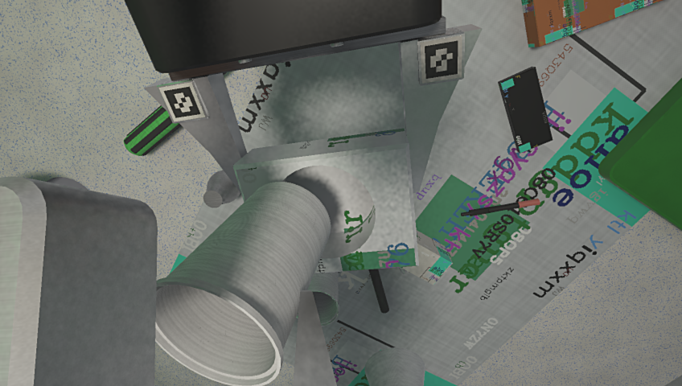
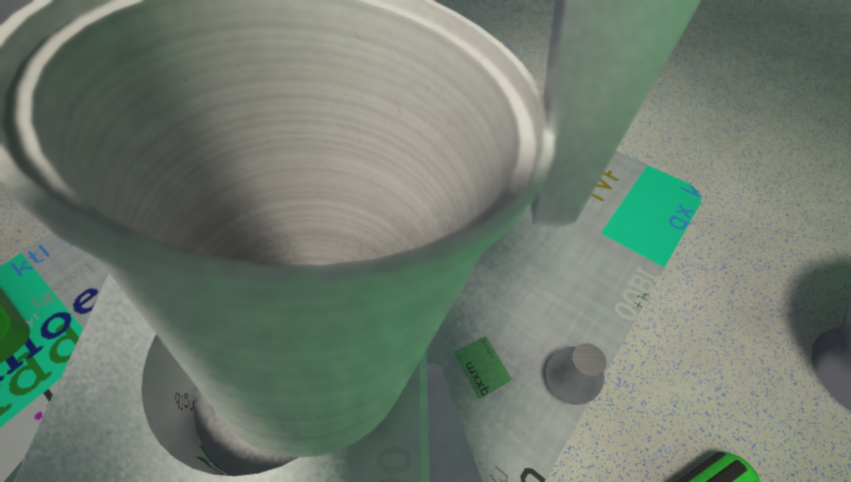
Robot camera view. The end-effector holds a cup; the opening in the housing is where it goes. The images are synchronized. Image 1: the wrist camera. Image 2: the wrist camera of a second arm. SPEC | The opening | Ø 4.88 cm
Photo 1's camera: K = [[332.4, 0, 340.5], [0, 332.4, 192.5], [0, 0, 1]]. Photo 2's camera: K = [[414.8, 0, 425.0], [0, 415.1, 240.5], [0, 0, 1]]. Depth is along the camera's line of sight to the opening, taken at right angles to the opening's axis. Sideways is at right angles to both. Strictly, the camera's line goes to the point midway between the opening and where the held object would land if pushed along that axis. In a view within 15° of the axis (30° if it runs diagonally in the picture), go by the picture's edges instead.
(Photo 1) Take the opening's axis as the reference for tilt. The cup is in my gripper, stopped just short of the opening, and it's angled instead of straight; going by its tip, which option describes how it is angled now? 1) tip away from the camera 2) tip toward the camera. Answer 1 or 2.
2
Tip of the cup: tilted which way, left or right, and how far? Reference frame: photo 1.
6° to the right
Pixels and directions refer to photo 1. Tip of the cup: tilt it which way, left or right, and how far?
6° to the left
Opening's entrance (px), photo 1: [322, 214]
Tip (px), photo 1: [289, 219]
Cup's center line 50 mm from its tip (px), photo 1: [229, 308]
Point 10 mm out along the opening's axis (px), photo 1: [319, 225]
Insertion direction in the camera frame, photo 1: [0.10, -0.41, 0.91]
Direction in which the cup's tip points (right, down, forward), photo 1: [0.26, -0.50, 0.83]
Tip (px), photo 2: [313, 351]
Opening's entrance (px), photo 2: [260, 349]
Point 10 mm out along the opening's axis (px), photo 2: [245, 333]
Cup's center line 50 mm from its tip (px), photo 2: [311, 164]
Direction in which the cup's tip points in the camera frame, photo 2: [-0.20, 0.62, 0.76]
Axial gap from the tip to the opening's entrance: 8 mm
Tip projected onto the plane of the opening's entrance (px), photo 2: [320, 363]
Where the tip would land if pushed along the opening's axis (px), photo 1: [293, 211]
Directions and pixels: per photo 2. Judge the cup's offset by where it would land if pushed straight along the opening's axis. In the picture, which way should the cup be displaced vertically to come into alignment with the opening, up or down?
Up
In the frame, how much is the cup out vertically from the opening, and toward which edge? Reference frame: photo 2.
3 mm, toward the bottom edge
